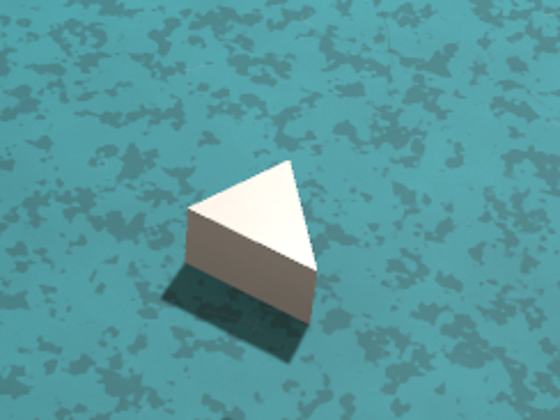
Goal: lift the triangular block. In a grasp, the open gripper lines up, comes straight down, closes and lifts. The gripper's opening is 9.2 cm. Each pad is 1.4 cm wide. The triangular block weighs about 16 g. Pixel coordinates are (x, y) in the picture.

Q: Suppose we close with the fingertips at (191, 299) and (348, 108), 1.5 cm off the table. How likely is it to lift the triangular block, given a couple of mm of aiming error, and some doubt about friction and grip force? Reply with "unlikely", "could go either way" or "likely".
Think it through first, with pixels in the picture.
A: Way in: clear.
The fingers overlap it by 1.0 cm from their tips.
Width at the pads: 3.2 cm
Once gripped, the pads press on it head-on.
Weight: about 16 g
Center of mass: (261, 239), 0.6 cm horizontally from the middle of where it's gripped
The pads can hold that.
Answer: likely
